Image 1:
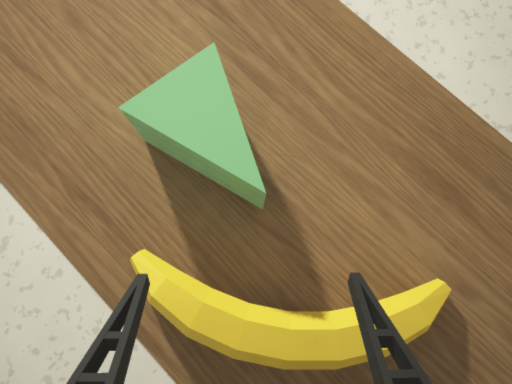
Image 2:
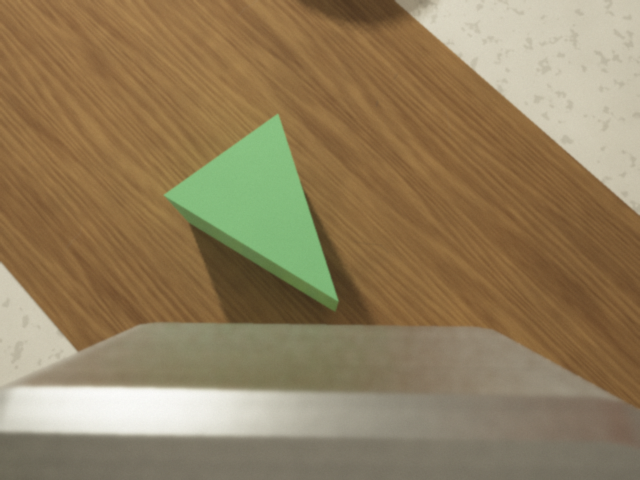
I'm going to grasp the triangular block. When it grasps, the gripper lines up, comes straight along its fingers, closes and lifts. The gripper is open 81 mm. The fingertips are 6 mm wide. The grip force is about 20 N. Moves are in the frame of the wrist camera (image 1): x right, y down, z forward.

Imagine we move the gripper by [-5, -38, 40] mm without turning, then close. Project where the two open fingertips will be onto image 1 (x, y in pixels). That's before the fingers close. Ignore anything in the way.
[163, 186] and [318, 186]

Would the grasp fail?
No

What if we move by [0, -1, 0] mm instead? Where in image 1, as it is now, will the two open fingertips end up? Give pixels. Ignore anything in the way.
[148, 275] and [348, 274]

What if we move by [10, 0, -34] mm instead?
[148, 306] and [411, 304]

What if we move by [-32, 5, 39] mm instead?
[109, 269] and [266, 268]

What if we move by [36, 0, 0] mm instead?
[239, 278] and [438, 277]
